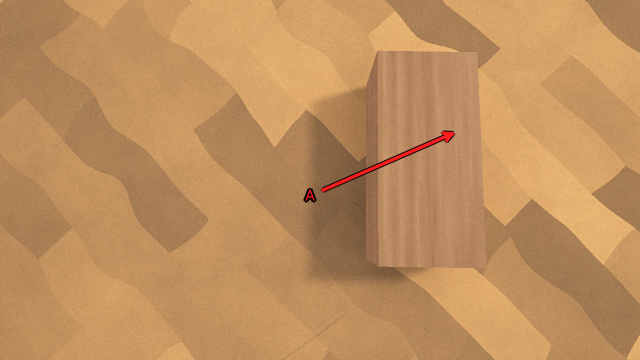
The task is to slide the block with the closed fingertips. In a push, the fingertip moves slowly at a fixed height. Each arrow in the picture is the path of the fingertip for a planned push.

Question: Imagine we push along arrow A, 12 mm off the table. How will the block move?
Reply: It slides, and turns clockwise by about 35° (seen from above).
